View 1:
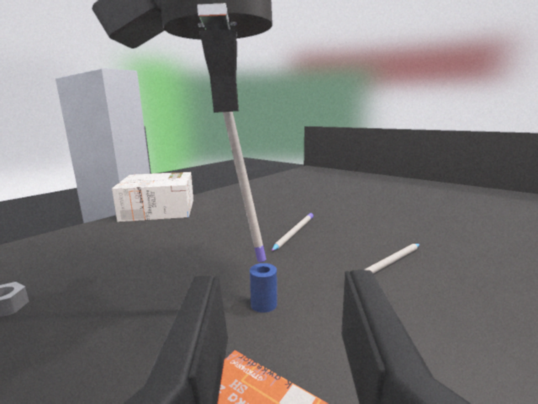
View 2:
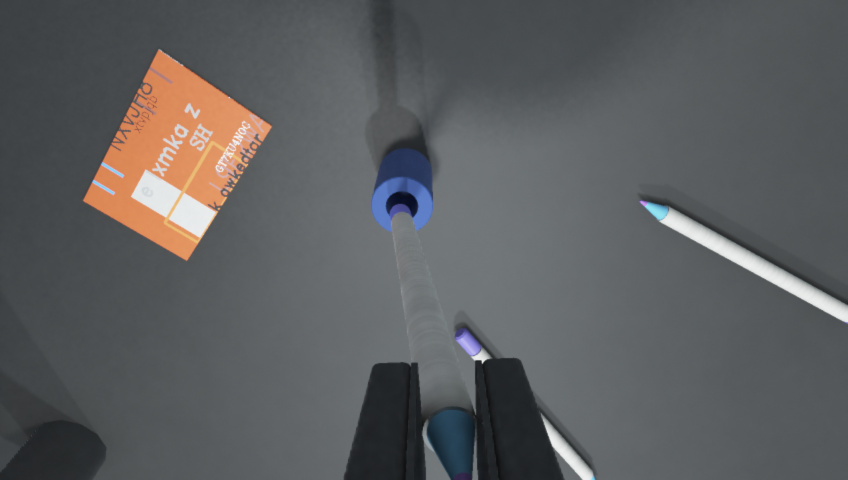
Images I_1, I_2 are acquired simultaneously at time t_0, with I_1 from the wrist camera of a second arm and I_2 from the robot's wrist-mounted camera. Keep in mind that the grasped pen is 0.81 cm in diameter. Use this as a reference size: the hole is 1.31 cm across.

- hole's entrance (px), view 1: [263, 269]
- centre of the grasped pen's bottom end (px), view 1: [261, 260]
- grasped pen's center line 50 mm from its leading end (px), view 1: [249, 208]
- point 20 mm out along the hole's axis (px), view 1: [262, 249]
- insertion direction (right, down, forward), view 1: [0.02, 0.96, 0.29]
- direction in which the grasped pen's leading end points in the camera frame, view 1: [0.21, 0.96, 0.19]
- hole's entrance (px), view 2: [402, 206]
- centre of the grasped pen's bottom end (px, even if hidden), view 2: [400, 213]
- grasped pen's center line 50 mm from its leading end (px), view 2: [408, 251]
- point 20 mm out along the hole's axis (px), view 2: [399, 228]
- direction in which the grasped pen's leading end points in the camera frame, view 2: [-0.09, -0.27, 0.96]
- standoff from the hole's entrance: 9 mm
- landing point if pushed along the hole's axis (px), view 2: [401, 204]
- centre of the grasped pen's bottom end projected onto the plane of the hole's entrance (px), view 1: [262, 269]
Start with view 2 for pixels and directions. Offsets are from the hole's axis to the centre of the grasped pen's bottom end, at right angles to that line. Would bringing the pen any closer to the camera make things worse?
Yes
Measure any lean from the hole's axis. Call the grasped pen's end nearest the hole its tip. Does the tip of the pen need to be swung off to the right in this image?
Yes.
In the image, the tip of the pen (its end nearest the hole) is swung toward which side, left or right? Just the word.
left
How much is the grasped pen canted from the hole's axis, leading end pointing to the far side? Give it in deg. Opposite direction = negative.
11.8
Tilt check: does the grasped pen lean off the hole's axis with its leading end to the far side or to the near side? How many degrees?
far side, 11.8 degrees
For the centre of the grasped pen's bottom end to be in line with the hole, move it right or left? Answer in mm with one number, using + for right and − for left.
0
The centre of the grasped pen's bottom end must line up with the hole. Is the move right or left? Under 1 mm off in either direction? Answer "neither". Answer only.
neither
